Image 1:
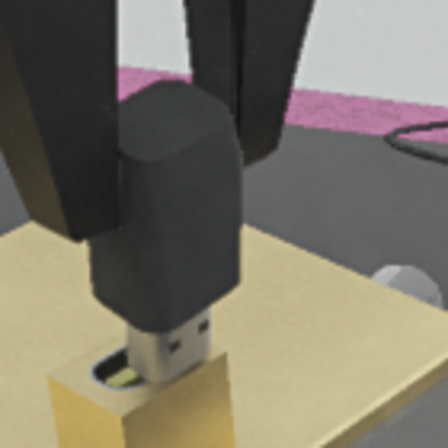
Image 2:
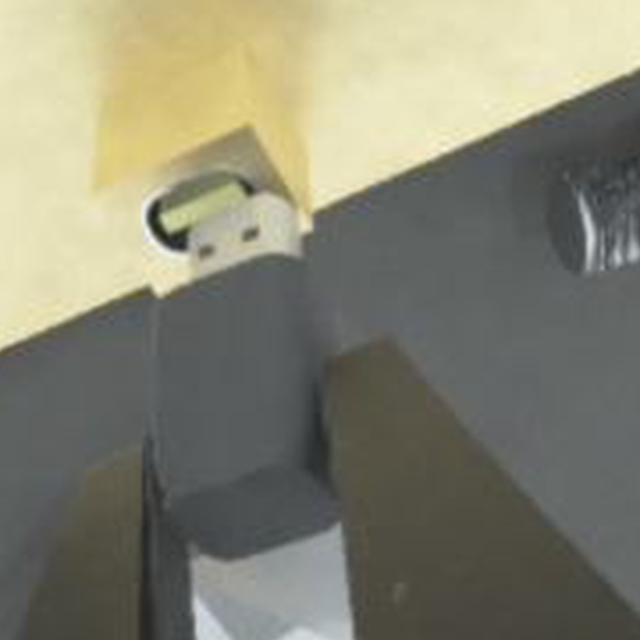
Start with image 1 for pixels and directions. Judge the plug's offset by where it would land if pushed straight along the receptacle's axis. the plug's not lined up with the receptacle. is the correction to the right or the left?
to the left
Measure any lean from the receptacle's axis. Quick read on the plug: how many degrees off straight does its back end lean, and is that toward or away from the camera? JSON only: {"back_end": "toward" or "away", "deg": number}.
{"back_end": "toward", "deg": 10.5}
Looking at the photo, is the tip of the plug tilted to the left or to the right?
To the left.
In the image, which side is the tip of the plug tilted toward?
Left
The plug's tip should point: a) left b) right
b
